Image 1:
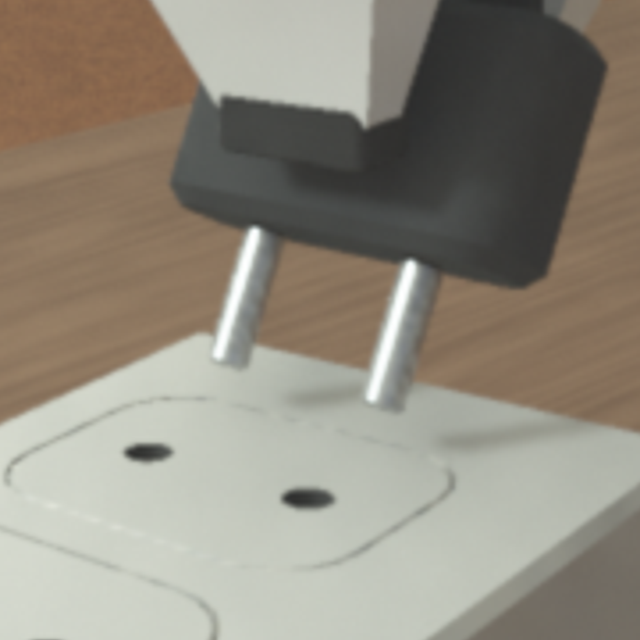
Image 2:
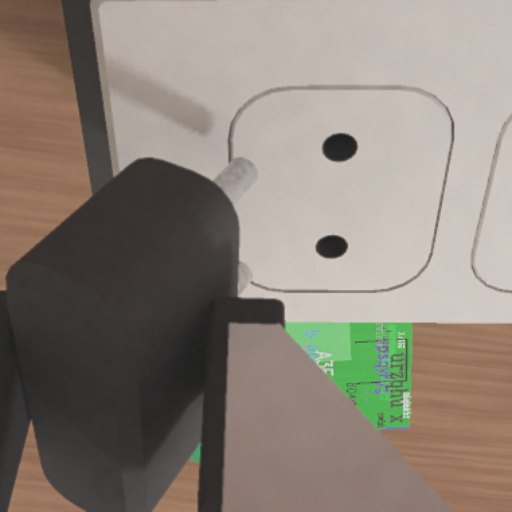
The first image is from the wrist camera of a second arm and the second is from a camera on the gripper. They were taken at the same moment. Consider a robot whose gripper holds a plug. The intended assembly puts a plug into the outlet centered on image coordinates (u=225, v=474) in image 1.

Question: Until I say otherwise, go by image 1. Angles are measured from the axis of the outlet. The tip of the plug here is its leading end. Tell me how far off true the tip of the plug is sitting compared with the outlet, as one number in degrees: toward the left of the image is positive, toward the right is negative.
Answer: 17°

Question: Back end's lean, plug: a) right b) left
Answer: a

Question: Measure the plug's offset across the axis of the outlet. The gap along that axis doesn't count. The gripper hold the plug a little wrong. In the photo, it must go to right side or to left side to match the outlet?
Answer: Left side

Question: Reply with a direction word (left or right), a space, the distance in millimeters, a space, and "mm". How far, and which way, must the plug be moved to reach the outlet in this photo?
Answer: left 7.6 mm

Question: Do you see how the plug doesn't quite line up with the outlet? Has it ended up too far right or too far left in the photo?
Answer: It's ended up too far right.

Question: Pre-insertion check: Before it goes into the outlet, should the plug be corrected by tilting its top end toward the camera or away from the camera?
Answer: Its top end should be tilted 23° toward the camera.

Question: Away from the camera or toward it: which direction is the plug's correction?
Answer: Toward the camera.

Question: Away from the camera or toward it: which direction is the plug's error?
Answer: Away from the camera.

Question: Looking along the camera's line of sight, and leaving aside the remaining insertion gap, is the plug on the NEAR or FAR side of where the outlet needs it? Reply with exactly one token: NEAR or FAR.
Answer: FAR
